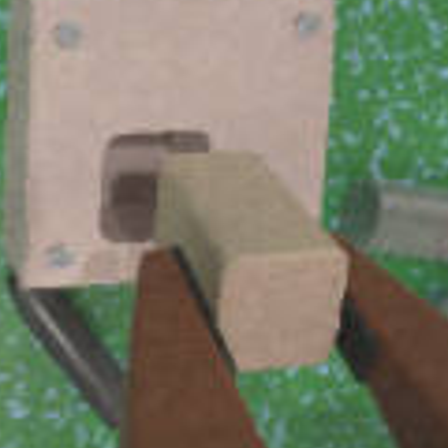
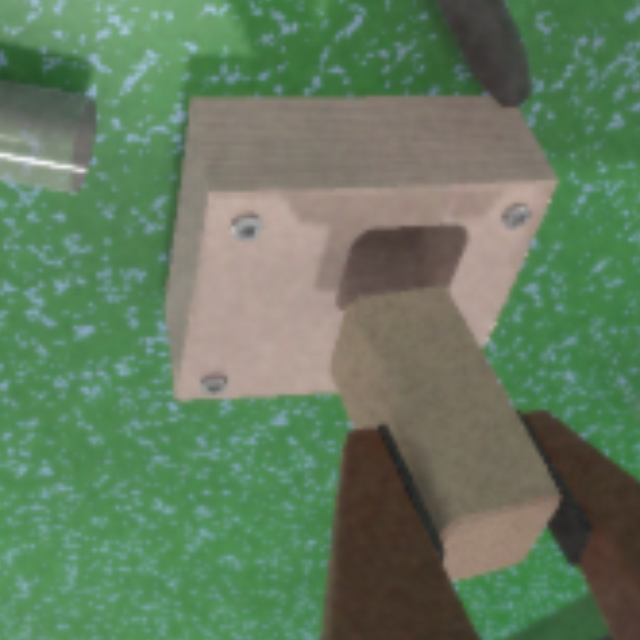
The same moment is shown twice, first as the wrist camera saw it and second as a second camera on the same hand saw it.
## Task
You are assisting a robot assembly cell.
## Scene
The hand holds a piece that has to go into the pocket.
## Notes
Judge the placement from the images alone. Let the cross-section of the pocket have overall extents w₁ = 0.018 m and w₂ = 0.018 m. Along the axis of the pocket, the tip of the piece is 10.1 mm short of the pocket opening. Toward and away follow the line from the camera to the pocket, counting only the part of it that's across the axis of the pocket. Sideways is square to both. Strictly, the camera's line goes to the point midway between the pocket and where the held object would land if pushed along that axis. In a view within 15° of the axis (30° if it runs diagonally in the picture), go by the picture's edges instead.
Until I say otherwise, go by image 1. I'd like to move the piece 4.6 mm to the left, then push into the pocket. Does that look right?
Not yet. Swing the piece's back end 6° to the right and 4° toward the top of the picture, pivoting on its tip. Then make that move, and guide it straight in.
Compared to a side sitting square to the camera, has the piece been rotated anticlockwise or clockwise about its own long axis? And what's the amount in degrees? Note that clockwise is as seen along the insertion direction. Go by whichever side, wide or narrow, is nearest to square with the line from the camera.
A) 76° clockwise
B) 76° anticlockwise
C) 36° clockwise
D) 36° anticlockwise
C
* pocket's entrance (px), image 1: [155, 187]
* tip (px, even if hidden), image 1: [206, 199]
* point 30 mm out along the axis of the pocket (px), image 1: [226, 252]
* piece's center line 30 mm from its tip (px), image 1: [265, 290]
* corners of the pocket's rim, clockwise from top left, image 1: [103, 134], [212, 128], [205, 236], [97, 245]
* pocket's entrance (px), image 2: [401, 270]
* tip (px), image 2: [387, 328]
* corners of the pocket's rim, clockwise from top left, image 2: [356, 228], [474, 223], [441, 306], [330, 313]
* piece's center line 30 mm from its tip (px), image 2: [470, 502]
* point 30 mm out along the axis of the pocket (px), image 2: [457, 441]
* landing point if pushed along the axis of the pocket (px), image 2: [370, 275]
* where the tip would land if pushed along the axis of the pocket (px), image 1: [184, 181]
